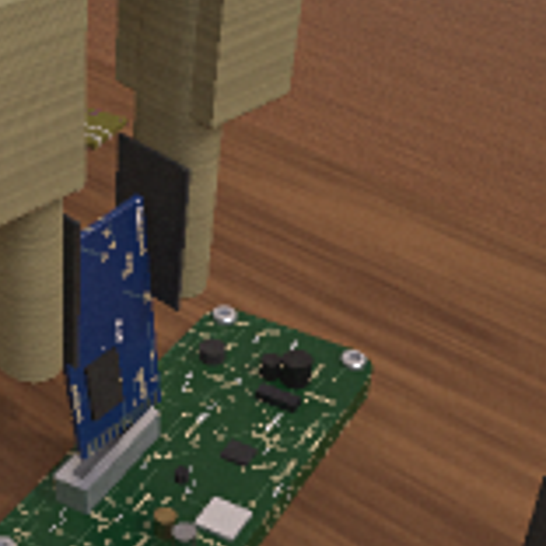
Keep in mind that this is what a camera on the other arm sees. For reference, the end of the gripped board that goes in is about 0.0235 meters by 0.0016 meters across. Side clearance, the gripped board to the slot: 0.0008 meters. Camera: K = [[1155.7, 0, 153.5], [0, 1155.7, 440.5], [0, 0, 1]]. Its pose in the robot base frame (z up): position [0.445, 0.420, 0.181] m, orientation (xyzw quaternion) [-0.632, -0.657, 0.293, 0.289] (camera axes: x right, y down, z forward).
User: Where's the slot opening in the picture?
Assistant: (108, 442)
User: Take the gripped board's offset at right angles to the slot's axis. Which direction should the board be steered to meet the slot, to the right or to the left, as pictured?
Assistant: It should be steered to the left.
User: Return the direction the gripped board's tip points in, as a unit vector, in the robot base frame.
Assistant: [-0.11, 0.07, -0.99]
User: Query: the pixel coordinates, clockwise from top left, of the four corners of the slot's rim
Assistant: (132, 408), (144, 413), (83, 479), (70, 473)
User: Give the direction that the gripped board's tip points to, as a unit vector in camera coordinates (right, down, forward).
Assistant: [0.07, 0.67, 0.74]
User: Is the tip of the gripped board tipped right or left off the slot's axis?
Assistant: right
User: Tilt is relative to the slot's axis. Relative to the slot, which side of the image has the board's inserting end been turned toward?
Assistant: Right
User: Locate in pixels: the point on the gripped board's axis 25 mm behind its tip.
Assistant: (109, 344)
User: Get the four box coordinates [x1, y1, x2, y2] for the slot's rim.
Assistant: [70, 408, 144, 479]
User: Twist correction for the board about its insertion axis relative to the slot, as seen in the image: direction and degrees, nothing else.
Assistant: counterclockwise 13.8°
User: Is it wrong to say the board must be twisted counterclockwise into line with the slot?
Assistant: No
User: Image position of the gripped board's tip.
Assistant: (120, 429)
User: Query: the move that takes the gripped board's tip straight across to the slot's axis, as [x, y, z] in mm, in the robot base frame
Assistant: [0.3, -2.6, 0.0]
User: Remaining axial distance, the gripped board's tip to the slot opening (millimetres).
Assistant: 3.6 mm
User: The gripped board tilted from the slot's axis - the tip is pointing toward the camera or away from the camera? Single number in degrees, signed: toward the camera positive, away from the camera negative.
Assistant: -6.1
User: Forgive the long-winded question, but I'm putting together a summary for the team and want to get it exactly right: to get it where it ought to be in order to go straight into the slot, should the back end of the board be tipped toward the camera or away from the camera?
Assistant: Away
